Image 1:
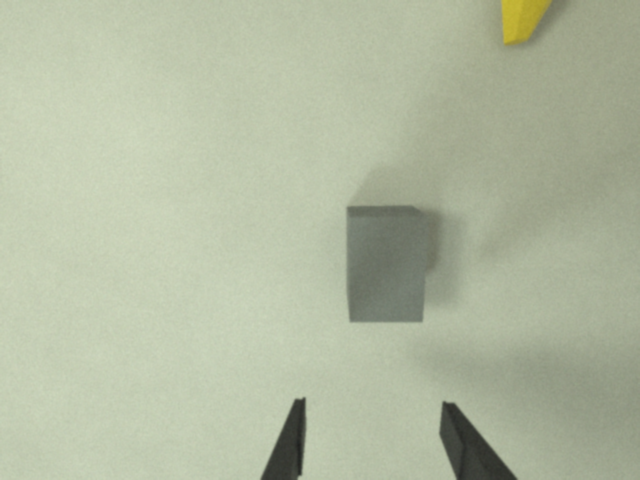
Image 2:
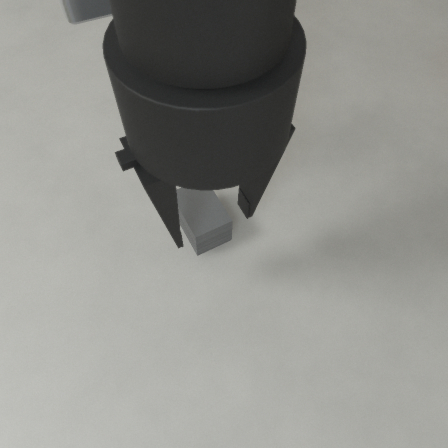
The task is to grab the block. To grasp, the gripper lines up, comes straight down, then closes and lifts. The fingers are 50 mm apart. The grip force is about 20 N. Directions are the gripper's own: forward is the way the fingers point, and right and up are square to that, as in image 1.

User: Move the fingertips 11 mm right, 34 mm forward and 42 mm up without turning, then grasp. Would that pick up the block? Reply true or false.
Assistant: false

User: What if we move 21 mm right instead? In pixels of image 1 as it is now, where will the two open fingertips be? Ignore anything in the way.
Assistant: (362, 415) and (498, 418)

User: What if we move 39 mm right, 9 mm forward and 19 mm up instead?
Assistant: (407, 356) and (539, 359)

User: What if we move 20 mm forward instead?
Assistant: (309, 379) and (425, 382)

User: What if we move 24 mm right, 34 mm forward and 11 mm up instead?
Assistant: (363, 340) and (472, 342)

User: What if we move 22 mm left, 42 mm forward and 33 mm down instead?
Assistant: (270, 406) and (366, 408)

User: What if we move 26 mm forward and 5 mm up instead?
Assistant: (309, 362) and (422, 365)

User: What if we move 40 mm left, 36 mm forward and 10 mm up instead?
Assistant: (226, 339) and (332, 341)
